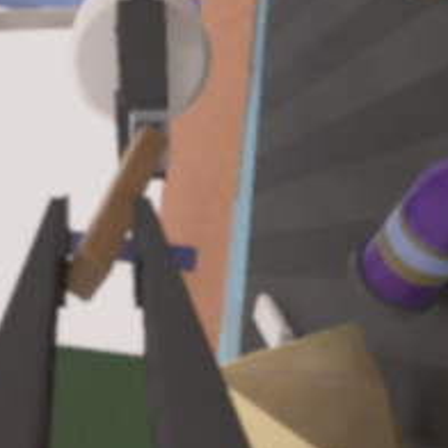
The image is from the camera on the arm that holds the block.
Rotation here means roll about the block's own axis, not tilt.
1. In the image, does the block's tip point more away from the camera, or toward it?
away
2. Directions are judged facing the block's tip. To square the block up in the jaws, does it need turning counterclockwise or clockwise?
clockwise
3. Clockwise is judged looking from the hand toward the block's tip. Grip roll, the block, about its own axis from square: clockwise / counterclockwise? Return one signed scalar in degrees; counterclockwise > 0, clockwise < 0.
-27
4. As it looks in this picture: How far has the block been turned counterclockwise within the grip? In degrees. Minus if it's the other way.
-27
